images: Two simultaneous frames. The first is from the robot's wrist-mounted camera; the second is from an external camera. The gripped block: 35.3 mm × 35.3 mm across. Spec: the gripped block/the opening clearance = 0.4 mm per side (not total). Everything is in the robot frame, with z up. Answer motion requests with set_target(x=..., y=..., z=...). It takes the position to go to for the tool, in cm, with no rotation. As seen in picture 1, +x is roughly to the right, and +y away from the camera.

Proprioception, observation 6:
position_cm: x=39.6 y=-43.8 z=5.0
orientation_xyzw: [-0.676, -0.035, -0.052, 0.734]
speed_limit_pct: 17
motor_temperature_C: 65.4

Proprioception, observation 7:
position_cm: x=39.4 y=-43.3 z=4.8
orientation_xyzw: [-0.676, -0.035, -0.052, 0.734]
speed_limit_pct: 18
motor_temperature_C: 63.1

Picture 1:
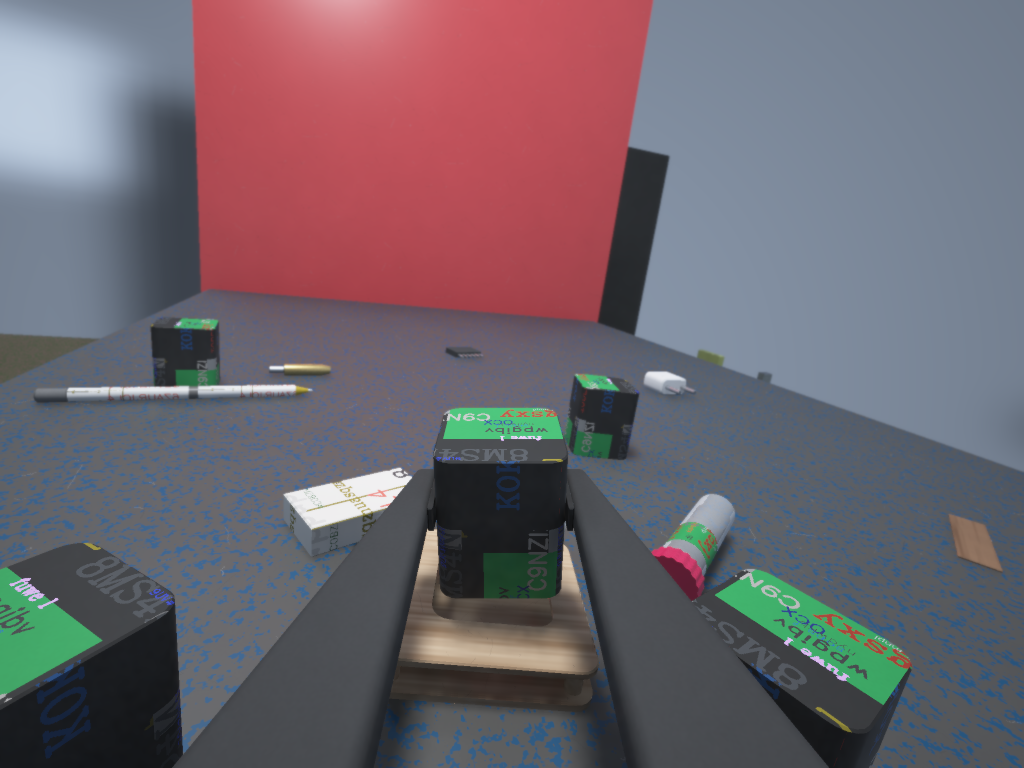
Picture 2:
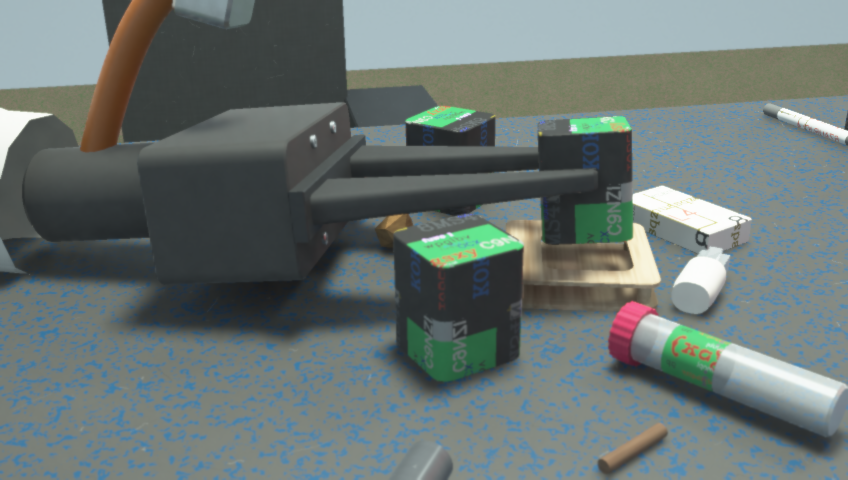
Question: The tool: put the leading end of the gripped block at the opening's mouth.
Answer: set_target(x=39.3, y=-43.2, z=3.9)
